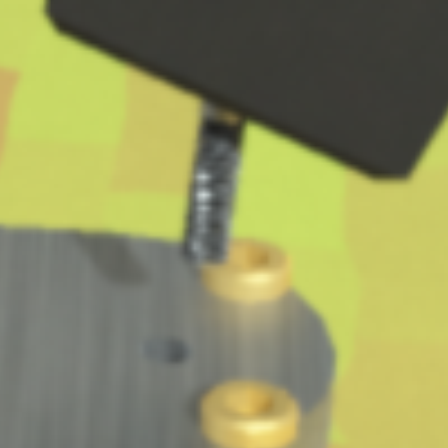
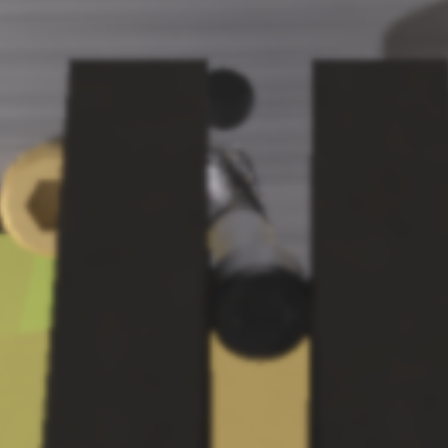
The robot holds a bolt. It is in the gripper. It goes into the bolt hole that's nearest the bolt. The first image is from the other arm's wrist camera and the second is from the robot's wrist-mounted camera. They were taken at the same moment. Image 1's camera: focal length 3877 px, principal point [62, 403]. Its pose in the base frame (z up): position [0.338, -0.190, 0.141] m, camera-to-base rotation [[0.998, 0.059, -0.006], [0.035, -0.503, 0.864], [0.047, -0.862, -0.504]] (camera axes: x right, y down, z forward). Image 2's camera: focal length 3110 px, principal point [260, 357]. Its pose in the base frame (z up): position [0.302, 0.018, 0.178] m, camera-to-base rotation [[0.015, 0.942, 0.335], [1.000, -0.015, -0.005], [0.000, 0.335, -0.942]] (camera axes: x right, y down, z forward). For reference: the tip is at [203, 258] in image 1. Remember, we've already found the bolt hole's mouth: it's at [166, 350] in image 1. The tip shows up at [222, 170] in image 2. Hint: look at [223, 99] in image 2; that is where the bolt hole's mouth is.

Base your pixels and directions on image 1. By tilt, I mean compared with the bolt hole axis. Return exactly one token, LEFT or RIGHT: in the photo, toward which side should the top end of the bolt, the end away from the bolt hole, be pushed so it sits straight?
LEFT
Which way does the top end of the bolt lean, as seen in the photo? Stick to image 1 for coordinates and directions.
Right
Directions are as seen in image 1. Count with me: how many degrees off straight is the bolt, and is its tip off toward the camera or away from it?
6 degrees, toward the camera.
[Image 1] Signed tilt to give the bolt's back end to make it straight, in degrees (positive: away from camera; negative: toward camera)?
-6°
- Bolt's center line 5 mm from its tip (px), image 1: [214, 180]
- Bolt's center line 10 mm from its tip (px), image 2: [243, 245]
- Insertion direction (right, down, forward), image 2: [0.00, -0.33, 0.94]
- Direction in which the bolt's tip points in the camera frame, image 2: [-0.11, -0.39, 0.91]
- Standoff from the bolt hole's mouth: 6.5 mm
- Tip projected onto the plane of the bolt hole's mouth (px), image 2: [223, 134]
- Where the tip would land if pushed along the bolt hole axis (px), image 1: [196, 352]
